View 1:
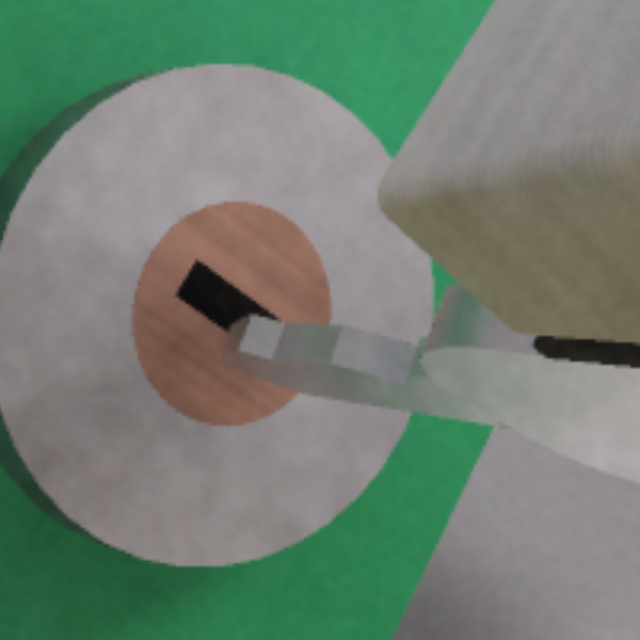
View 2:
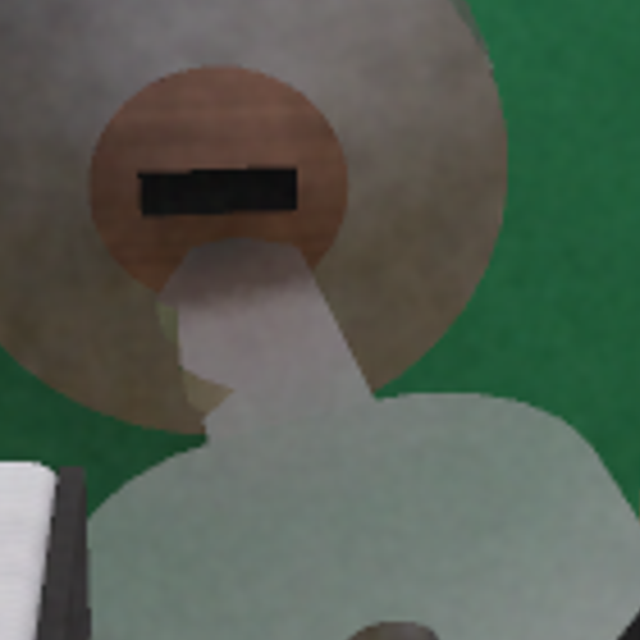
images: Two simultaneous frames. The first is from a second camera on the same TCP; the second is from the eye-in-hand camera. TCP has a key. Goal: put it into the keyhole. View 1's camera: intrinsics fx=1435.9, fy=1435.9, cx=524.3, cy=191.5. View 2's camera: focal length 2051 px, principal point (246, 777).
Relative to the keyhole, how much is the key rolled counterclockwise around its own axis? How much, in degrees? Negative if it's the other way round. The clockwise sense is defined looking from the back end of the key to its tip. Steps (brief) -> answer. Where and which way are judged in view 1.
Across its tip, its midline runs from (231, 367) to (244, 333)
Matched to the keyhole, that would run from (229, 365) to (246, 334)
So it's rolled about 8° counterclockwise
Answer: 8
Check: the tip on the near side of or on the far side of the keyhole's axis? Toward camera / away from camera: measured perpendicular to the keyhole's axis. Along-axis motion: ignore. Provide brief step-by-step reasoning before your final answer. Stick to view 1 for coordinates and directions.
View 1: tip at (237, 350), keyhole at (236, 313)
View 2: tip at (217, 260), keyhole at (218, 191)
Let g be the gap along the axis, d the offset away from view 1's camera, and s the offset downward in view 1
s ≈ 2.2 mm
In view 1 it looks 0.3 mm out along the axis: 0.5 g + 0.86 d - 0.02 s = 0.3
In view 2 it looks 3.6 mm out along the axis: 0.46 g - 0.39 d + 0.8 s = 3.6
Solving: g = 2.9 mm, d = -1.3 mm
Answer: near side
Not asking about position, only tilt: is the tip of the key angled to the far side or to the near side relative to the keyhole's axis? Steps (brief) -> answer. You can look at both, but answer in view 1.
If it were straight, the key would be seen about 31° from end-on
It's seen about 41° from end-on
Its back end leans 41 - 31 = 10° to the far side, so its tip points to the near side
Answer: near side
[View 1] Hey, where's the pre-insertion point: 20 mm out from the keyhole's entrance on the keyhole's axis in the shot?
(430, 332)
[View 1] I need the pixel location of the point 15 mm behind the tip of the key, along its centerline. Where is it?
(419, 375)
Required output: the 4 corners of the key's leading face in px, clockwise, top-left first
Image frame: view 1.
(230, 325), (258, 340), (245, 374), (217, 359)
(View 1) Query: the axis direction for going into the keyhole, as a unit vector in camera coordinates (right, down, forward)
[-0.66, 0.01, 0.75]
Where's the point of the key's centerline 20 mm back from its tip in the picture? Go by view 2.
(294, 442)
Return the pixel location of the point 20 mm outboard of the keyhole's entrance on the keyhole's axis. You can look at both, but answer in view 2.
(225, 394)
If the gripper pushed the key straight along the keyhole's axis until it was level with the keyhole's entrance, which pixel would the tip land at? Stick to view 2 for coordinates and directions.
(216, 234)
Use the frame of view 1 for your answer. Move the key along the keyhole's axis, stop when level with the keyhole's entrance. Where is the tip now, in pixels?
(214, 346)
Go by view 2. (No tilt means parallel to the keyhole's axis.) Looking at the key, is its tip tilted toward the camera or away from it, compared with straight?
away
